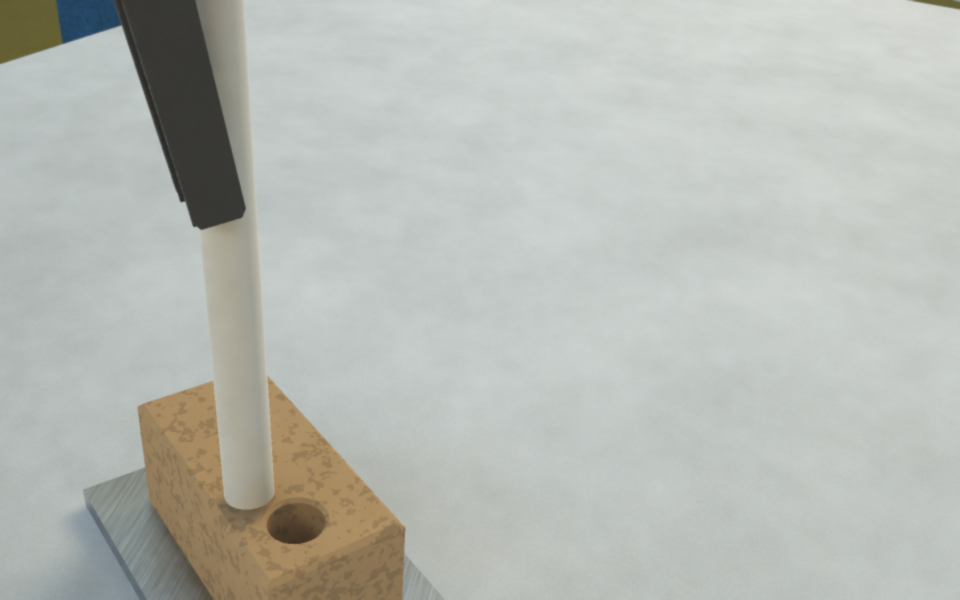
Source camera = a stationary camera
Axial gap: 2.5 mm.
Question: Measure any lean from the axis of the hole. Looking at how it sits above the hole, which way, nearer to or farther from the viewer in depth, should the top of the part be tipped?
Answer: Toward the viewer
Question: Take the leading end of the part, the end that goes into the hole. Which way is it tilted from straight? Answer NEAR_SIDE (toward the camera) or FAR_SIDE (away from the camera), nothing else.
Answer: NEAR_SIDE
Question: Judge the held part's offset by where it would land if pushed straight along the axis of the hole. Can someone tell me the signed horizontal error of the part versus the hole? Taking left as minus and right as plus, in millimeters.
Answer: -10.3 mm
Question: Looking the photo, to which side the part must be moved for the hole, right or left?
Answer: Right
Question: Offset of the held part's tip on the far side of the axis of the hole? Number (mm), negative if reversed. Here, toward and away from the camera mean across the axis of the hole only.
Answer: 7.7
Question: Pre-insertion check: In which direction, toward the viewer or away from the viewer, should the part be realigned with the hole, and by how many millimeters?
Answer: Toward the viewer, 7.7 mm
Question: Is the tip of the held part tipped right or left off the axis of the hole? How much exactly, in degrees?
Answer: 1 degree right
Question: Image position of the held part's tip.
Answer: [249, 493]
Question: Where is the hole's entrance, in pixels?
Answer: [296, 520]
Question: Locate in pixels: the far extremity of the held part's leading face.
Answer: [249, 477]
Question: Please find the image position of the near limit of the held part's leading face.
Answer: [249, 509]
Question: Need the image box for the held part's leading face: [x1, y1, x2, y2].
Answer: [224, 477, 274, 509]
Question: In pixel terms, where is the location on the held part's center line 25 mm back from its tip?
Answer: [242, 405]
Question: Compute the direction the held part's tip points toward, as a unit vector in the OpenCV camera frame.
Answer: [-0.05, 0.87, 0.49]
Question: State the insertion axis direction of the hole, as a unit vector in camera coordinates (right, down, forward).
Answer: [-0.07, 0.85, 0.52]
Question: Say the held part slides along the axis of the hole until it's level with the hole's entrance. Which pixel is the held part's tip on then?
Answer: [250, 501]
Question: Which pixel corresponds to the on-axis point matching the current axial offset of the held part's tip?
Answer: [295, 512]
